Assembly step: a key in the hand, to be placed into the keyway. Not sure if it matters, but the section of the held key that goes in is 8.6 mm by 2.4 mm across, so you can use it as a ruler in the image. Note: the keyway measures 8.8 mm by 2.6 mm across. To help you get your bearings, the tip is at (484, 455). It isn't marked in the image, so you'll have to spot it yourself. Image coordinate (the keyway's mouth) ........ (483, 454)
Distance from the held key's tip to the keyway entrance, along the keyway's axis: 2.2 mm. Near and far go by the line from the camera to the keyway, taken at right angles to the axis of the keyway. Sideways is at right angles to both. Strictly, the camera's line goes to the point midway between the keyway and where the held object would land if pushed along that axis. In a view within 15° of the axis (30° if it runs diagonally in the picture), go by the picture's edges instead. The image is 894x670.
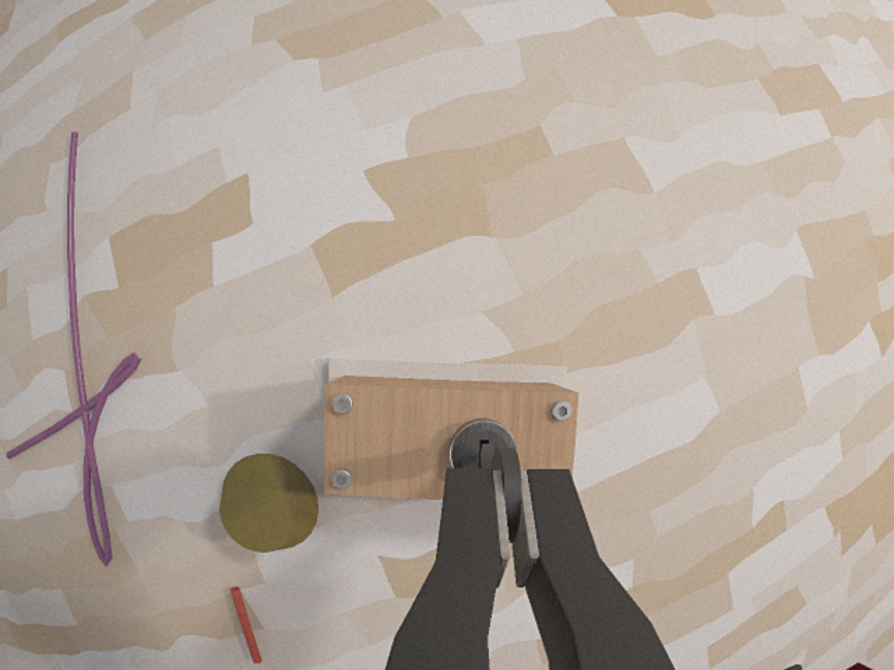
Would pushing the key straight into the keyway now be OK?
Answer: Yes. It's lined up and straight, so guide it straight in.
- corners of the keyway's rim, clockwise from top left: (480, 439), (488, 439), (487, 468), (478, 468)
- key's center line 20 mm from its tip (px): (494, 475)
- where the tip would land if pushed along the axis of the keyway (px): (483, 454)
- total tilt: 0°
